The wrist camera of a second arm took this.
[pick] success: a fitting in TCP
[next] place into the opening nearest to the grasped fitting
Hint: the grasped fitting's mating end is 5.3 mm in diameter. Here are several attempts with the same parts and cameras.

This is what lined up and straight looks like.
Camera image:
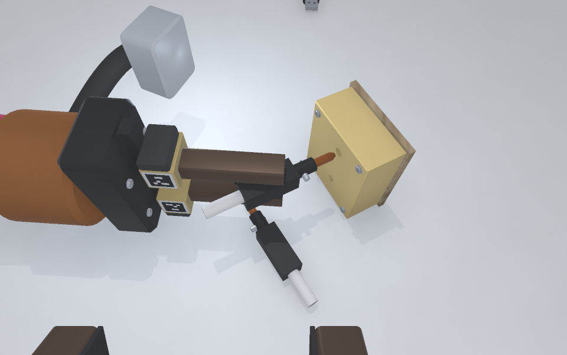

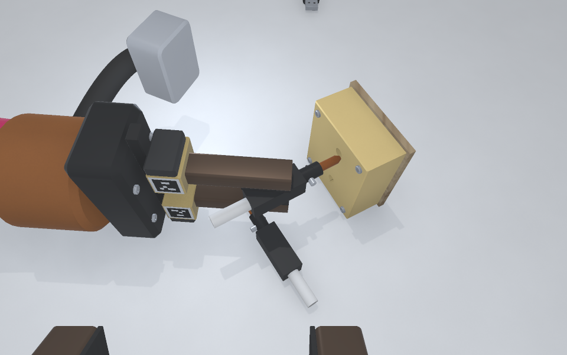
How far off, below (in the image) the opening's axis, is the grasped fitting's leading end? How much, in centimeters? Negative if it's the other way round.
0.29
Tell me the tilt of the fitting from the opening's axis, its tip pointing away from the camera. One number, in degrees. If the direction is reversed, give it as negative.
0
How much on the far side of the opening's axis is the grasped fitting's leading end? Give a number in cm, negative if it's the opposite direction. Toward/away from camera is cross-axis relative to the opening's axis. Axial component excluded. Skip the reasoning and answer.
-0.16
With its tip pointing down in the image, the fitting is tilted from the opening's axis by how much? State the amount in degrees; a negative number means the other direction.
-2
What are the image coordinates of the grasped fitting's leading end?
(339, 157)
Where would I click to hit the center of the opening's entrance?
(338, 152)

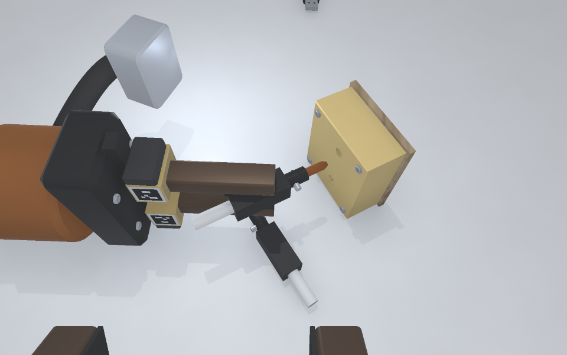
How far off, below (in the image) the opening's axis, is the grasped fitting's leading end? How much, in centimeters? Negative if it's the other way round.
0.29
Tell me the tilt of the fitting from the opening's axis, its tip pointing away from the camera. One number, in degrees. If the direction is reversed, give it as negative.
0
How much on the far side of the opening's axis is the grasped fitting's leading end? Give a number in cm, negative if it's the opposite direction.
-0.13
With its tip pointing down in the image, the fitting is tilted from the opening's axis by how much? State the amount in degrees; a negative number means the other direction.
0
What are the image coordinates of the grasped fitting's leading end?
(326, 163)
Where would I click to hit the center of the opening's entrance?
(338, 152)

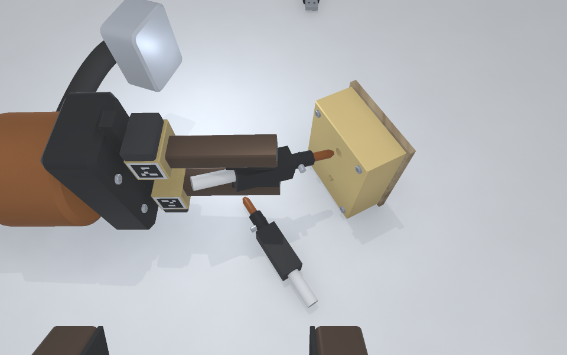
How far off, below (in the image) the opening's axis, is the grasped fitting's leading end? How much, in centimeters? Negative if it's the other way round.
-0.13
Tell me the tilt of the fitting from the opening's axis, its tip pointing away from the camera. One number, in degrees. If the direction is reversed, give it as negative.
5
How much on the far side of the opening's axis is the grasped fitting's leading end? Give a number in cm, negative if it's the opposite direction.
-0.28
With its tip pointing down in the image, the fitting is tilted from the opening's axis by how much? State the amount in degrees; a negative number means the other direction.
10
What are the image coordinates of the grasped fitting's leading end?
(333, 152)
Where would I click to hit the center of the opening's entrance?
(338, 152)

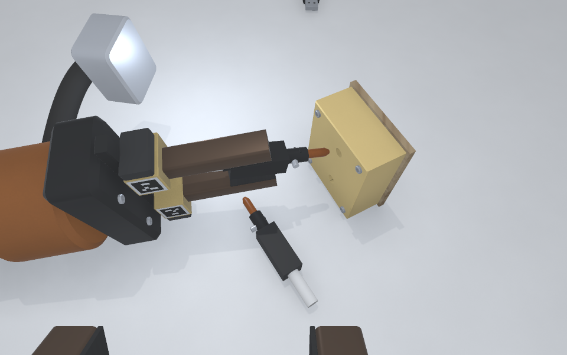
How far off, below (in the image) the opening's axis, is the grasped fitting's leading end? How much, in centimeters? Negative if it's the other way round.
-0.30
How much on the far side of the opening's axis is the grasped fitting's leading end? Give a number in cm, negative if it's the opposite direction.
0.24
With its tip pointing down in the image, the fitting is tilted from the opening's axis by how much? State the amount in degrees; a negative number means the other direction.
16
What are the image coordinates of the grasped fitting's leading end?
(328, 151)
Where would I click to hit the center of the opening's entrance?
(338, 152)
